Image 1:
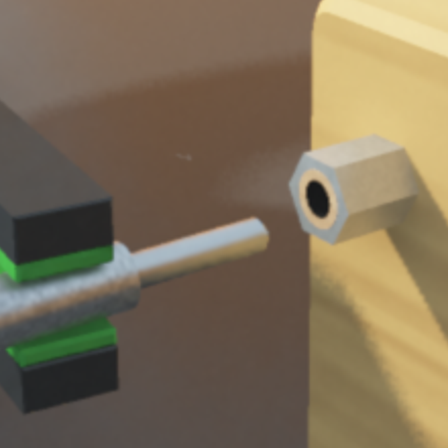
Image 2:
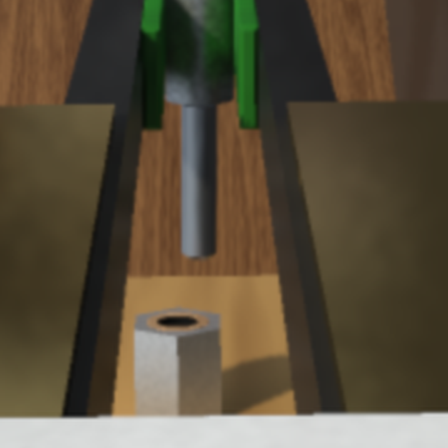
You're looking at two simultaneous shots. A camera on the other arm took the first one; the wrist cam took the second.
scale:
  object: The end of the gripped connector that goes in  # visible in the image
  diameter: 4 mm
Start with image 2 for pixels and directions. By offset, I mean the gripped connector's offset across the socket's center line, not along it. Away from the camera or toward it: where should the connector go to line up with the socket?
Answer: Away from it

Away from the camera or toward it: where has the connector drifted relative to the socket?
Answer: Toward it

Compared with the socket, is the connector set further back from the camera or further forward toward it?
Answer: Further forward

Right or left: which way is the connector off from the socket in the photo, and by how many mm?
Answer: Right, 2.5 mm

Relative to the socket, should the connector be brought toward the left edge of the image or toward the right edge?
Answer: It should be brought toward the left edge.

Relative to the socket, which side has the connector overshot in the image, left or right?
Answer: Right

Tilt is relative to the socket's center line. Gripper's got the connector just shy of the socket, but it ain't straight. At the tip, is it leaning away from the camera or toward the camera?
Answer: Away
